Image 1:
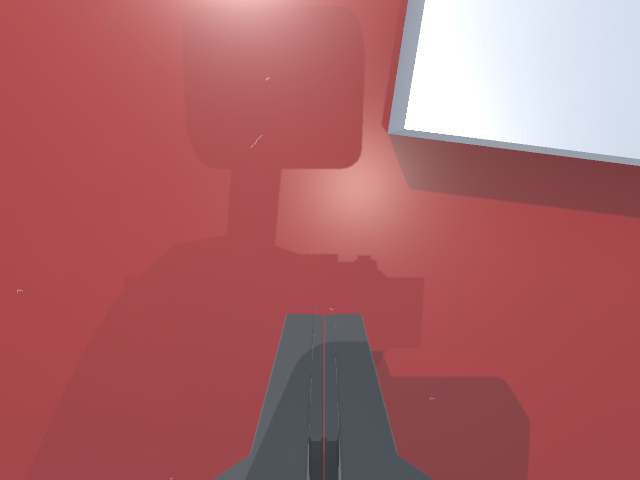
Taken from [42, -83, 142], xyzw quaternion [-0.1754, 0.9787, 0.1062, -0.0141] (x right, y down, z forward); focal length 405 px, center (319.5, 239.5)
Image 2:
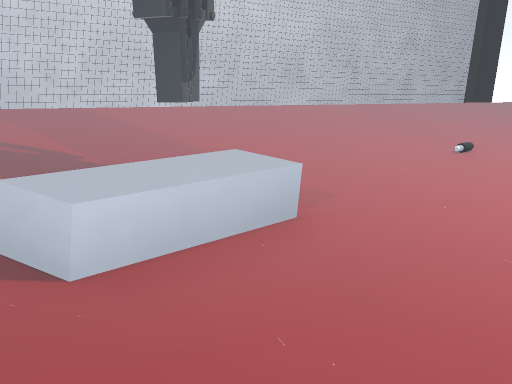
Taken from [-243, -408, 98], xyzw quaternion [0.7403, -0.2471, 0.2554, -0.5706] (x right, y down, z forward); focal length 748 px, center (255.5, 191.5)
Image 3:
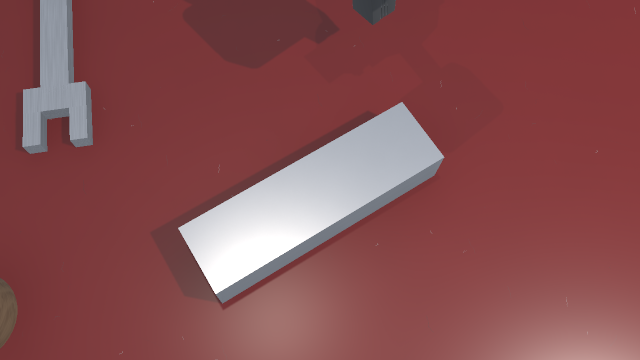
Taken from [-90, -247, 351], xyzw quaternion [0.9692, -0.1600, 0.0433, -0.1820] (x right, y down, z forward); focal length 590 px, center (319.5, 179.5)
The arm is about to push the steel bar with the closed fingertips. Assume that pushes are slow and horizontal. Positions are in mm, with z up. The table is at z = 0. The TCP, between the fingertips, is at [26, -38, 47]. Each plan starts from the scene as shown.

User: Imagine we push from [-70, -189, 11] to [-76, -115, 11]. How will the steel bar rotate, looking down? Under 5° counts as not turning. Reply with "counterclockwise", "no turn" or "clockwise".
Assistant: clockwise

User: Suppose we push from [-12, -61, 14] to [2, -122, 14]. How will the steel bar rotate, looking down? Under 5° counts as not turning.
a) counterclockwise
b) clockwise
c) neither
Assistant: b

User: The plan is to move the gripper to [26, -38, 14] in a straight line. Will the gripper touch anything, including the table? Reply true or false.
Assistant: false

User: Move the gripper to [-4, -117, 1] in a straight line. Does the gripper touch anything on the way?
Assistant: Yes

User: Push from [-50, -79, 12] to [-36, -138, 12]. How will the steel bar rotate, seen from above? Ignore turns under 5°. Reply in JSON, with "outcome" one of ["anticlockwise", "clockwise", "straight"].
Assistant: {"outcome": "clockwise"}

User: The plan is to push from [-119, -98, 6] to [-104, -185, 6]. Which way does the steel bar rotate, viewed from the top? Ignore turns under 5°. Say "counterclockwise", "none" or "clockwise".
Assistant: counterclockwise

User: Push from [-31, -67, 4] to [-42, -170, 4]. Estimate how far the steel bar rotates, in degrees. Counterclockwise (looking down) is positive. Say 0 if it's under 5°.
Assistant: -31

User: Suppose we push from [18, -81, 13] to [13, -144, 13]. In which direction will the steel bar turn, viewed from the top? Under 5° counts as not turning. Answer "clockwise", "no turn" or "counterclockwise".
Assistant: clockwise

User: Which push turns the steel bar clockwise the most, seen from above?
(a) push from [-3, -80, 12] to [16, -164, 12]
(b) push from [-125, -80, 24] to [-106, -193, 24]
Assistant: (a)
